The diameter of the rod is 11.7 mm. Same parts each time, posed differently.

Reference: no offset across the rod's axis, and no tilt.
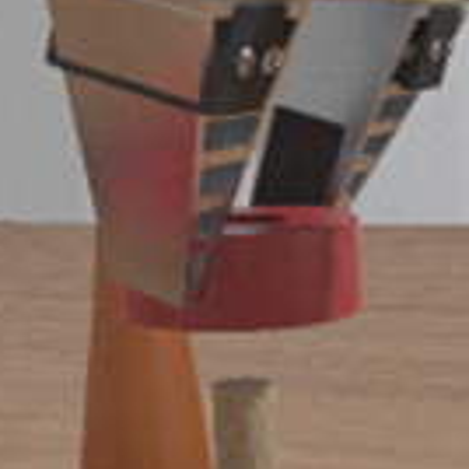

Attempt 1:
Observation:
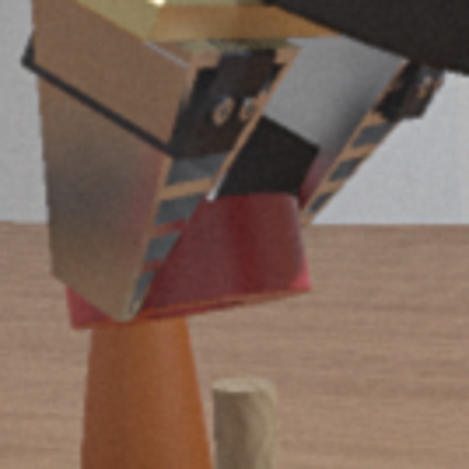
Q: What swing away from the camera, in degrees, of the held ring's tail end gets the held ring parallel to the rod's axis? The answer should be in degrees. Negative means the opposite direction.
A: -13
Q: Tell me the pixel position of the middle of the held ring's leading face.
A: [191, 310]
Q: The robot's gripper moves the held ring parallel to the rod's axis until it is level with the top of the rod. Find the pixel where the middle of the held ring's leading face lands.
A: [195, 392]

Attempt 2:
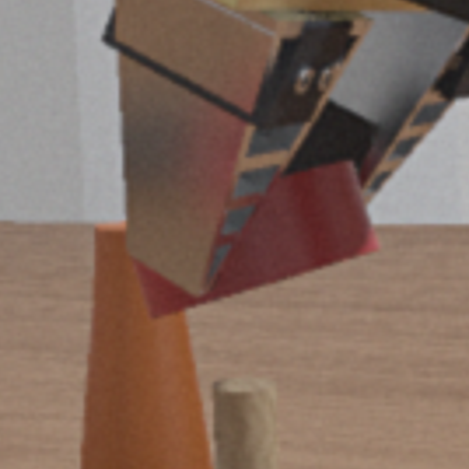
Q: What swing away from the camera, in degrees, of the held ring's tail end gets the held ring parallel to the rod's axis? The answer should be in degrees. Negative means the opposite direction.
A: -9
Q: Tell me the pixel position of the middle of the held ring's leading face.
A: [264, 285]
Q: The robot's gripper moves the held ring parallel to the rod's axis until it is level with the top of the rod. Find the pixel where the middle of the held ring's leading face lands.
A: [268, 382]

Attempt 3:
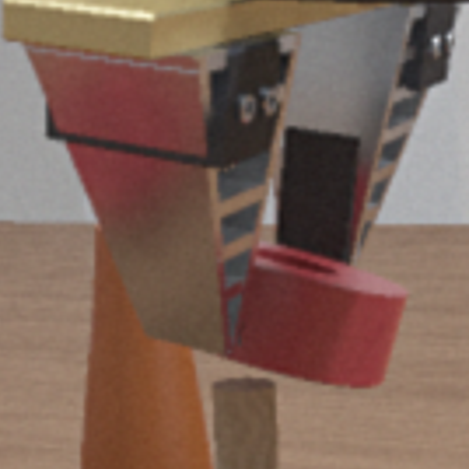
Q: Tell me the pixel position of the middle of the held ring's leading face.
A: [263, 348]
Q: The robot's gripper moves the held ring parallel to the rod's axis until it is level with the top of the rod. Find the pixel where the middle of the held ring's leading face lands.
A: [265, 388]

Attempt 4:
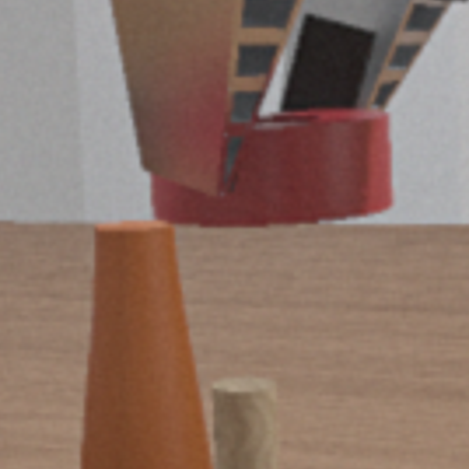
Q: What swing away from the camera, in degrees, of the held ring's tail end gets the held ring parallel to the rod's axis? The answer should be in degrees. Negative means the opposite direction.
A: 1
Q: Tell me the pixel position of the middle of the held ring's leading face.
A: [271, 210]
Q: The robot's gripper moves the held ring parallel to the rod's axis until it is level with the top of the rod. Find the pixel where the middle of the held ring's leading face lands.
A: [278, 380]

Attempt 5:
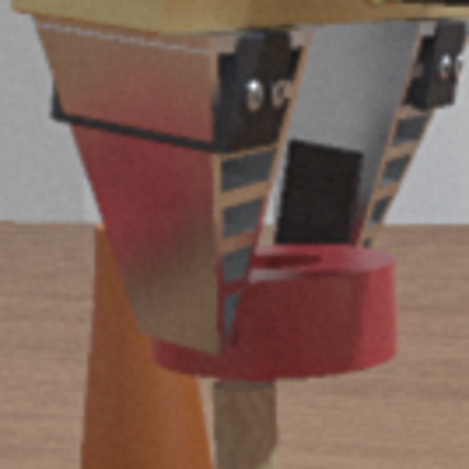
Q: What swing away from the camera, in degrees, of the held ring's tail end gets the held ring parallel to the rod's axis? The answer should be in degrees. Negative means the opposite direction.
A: 0
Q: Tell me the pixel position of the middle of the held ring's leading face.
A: [272, 353]
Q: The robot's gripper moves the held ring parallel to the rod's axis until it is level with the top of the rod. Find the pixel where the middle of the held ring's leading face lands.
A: [273, 391]

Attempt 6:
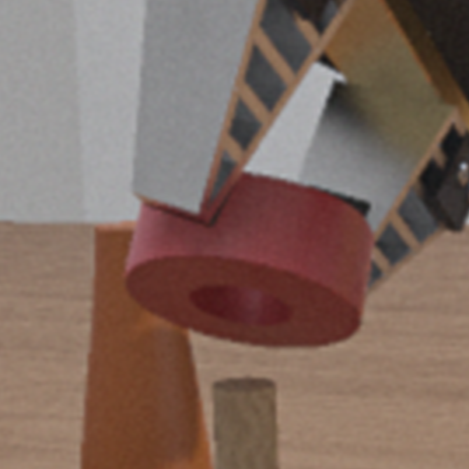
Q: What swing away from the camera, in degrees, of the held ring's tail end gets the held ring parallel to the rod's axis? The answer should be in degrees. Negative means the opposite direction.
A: -31
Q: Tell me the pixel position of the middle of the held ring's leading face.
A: [240, 305]
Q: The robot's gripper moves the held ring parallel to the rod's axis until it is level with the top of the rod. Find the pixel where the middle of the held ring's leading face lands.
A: [244, 384]

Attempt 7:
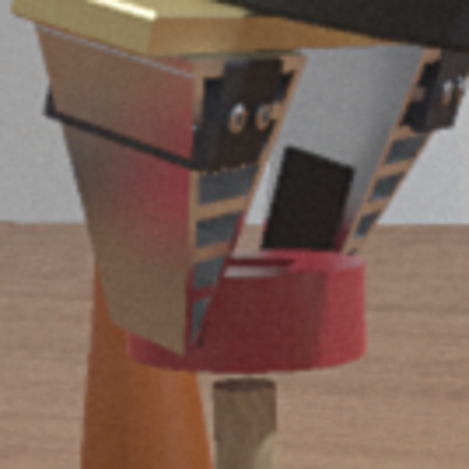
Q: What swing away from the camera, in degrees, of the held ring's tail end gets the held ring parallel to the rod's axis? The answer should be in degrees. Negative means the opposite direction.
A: -2
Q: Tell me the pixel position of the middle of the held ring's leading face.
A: [245, 351]
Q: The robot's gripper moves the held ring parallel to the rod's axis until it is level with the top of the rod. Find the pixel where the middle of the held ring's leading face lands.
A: [246, 383]
